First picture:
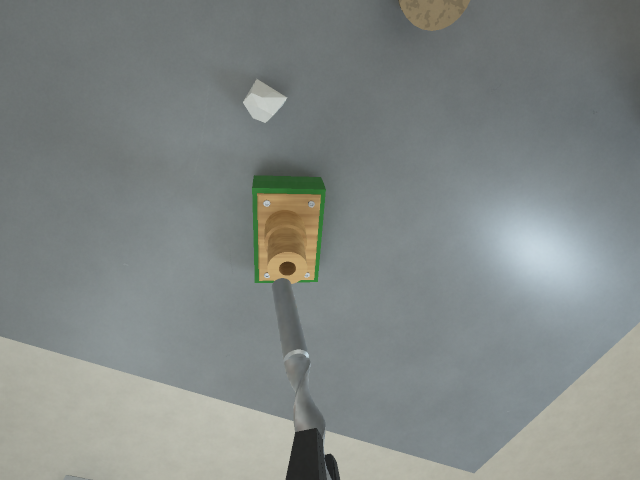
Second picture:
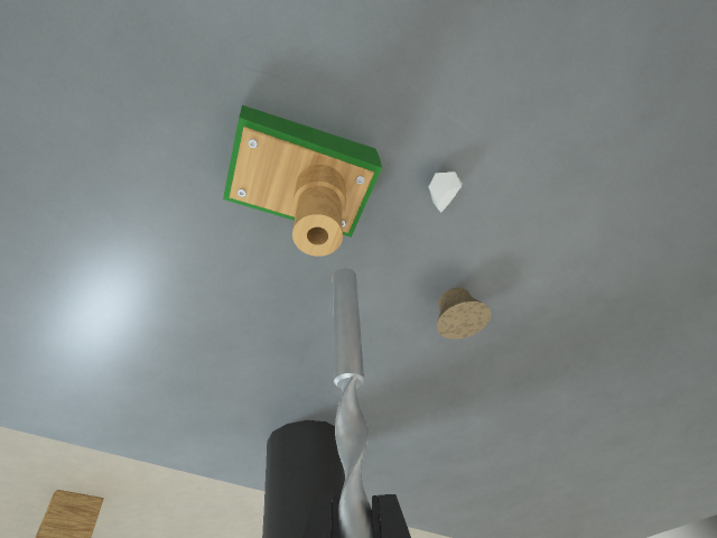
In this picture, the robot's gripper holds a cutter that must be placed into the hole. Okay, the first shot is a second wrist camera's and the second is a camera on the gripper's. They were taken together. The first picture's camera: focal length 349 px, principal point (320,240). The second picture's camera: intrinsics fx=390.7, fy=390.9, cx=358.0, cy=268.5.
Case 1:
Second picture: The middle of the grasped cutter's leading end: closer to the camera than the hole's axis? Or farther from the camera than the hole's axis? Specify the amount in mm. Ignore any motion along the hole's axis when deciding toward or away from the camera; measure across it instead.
Closer, 0.7 mm
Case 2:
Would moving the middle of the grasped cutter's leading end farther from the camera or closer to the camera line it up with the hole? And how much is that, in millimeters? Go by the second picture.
Farther, 0.7 mm
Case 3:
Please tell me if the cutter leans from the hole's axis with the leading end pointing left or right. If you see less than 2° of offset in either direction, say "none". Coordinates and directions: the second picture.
none
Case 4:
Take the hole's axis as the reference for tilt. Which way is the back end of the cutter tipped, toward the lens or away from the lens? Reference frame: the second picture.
Away from the lens
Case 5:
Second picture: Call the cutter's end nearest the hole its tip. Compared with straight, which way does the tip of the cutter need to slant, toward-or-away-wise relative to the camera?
Away from the camera
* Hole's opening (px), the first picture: (287,268)
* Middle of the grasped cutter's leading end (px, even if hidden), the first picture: (281,285)
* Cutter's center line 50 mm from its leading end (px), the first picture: (300,378)
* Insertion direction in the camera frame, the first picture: [-0.12, -0.52, 0.85]
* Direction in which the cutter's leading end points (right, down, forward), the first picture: [-0.21, -0.47, 0.86]
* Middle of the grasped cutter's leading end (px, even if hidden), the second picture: (344,274)
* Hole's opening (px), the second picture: (317,236)
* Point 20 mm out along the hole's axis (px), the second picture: (315,266)
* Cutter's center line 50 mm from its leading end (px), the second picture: (350,407)
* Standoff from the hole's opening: 25.6 mm
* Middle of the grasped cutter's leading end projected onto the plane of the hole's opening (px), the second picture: (343,235)
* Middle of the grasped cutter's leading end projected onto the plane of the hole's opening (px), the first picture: (280,252)
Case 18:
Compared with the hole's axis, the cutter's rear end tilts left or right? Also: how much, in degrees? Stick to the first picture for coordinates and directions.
Right, 6°
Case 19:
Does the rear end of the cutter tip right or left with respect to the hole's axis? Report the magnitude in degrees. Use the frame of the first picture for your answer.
Right, 6°
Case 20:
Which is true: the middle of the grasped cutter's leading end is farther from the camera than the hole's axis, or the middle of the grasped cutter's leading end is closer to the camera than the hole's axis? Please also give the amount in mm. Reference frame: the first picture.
Closer, 9.9 mm
